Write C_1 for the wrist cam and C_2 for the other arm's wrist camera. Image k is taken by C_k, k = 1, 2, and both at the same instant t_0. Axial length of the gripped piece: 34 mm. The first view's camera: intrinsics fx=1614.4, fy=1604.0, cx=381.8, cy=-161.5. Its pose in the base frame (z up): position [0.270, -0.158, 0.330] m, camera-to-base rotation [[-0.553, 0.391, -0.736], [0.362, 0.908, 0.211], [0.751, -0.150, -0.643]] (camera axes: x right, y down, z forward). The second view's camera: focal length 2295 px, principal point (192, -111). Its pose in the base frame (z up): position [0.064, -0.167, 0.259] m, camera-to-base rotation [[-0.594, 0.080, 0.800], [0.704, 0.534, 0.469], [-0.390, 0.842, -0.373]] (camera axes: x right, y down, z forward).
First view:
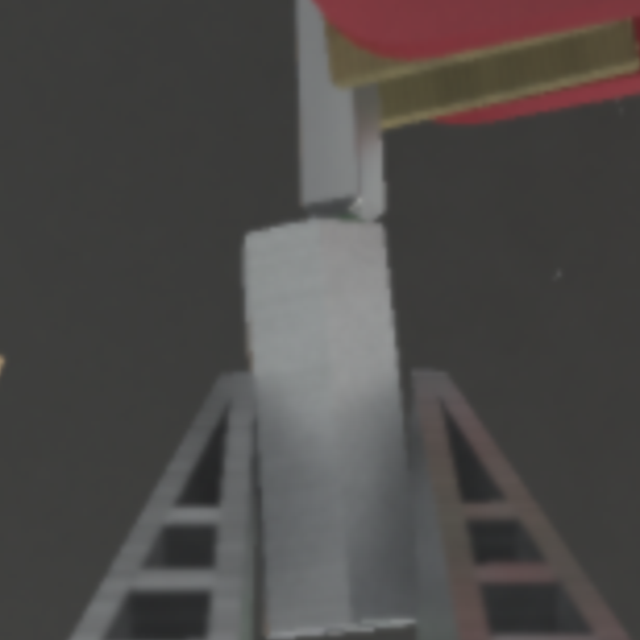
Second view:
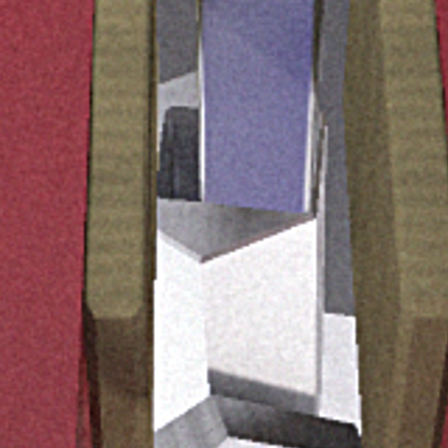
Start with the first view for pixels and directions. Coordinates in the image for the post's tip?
(343, 221)

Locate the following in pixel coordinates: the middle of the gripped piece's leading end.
(311, 238)

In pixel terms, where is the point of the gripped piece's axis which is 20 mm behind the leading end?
(329, 458)

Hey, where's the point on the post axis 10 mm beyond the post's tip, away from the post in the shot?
(347, 325)

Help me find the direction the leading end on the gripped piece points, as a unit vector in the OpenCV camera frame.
[-0.10, -0.87, 0.48]

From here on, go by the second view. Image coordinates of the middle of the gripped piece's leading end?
(214, 155)

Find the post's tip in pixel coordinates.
(259, 172)

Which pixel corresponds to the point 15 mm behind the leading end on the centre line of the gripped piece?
(220, 285)

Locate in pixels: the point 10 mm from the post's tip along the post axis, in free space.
(257, 255)

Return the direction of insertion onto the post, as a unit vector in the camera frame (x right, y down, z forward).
[-0.01, -0.61, -0.79]

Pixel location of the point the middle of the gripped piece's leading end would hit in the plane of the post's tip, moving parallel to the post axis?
(214, 137)

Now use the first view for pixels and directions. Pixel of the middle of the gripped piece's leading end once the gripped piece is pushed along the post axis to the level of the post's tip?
(310, 217)

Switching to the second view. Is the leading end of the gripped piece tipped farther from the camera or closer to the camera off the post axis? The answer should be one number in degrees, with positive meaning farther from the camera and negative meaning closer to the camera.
3

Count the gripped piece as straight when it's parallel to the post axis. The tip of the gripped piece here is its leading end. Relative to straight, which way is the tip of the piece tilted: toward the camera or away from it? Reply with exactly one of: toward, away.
away

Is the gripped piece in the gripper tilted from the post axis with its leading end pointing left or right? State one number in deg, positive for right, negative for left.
-1

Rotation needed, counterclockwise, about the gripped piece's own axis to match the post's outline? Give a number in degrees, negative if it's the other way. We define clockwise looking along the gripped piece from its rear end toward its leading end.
1

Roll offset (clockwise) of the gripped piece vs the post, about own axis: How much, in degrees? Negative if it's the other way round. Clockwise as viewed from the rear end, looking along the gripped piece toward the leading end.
1

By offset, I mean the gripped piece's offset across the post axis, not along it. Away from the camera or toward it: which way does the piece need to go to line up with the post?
toward
